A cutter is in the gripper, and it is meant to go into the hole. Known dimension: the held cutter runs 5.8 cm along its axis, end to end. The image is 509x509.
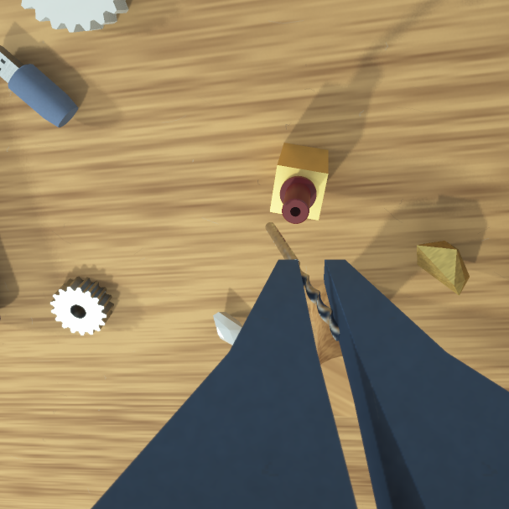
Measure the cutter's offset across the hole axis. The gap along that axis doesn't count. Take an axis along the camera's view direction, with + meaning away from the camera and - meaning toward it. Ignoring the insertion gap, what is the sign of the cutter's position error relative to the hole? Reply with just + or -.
+
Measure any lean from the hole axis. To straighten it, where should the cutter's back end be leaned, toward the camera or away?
It should be leaned away from the camera.
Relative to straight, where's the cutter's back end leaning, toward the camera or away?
It's leaning toward the camera.
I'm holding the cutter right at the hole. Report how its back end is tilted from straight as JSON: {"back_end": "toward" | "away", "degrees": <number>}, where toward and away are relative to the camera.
{"back_end": "toward", "degrees": 4}
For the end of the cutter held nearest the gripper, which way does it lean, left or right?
right
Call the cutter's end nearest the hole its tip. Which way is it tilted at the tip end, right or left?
left
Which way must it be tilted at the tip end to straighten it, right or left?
right
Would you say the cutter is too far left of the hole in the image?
Yes
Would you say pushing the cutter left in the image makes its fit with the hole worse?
Yes
